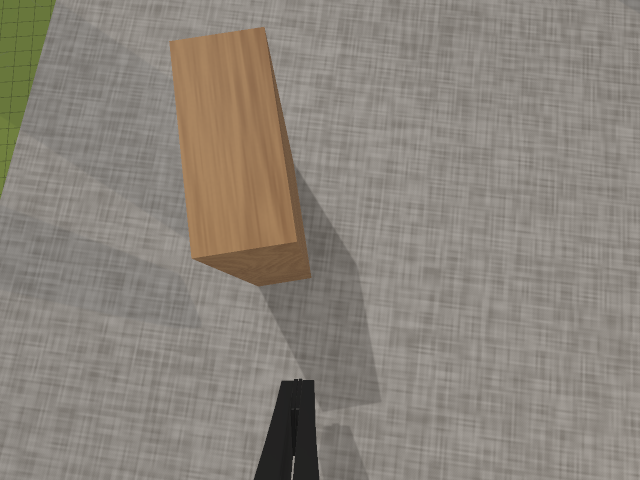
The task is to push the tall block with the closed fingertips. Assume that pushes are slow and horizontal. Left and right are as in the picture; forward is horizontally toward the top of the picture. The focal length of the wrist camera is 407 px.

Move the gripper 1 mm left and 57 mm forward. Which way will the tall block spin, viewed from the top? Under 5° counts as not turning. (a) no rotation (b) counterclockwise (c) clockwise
b
